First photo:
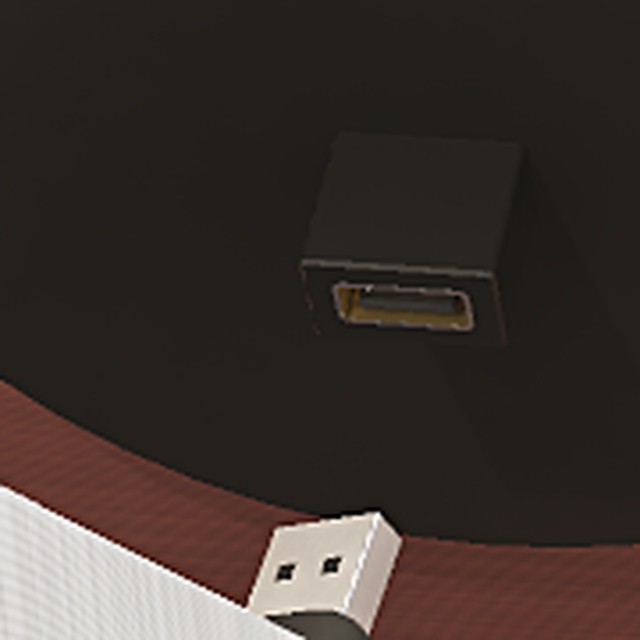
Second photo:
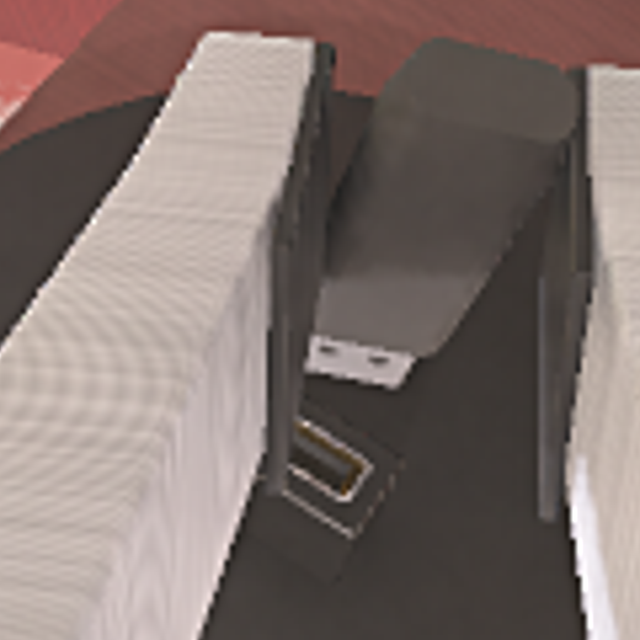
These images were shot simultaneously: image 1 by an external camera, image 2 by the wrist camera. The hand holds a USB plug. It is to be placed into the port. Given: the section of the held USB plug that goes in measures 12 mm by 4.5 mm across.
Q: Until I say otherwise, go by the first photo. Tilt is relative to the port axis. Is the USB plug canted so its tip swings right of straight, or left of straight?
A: Right
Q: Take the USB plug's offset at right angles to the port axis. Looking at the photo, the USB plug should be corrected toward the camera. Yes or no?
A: No
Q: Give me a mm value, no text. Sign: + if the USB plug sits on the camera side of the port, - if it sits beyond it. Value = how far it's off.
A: 1
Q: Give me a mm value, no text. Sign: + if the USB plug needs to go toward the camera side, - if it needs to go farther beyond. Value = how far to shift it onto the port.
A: -1
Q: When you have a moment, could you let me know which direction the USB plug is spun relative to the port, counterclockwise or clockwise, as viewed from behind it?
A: Counterclockwise
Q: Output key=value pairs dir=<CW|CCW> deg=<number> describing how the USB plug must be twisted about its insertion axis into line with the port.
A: dir=CW deg=25
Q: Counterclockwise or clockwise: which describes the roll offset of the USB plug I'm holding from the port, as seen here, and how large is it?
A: Counterclockwise, 25°.
